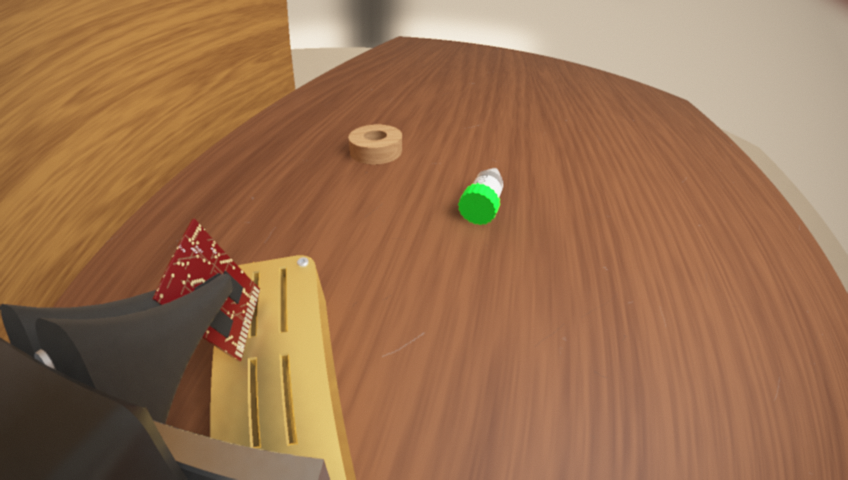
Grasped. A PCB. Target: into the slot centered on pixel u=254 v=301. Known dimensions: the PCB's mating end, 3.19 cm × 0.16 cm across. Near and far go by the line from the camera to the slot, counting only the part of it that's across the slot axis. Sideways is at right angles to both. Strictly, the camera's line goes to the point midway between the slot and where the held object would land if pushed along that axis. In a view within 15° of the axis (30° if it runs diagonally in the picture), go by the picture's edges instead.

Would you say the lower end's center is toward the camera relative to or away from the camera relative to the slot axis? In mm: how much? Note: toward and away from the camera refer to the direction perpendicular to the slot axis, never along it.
10.8 mm toward

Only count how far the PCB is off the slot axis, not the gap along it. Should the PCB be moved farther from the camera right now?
Yes

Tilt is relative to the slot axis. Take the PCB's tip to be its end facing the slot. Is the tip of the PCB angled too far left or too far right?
Too far right

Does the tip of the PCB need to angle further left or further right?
Further left

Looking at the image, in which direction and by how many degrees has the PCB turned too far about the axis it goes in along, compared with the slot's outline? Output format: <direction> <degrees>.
clockwise 15

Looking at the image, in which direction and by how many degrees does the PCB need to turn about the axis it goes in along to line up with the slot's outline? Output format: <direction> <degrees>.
counterclockwise 15
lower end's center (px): (249, 323)
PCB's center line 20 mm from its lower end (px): (215, 295)
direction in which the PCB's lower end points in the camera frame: [0.25, 0.64, 0.72]
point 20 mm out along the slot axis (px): (237, 269)
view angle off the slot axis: 42°
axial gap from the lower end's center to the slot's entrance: 2.6 mm
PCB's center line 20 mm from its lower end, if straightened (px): (229, 291)
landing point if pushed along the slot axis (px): (251, 327)
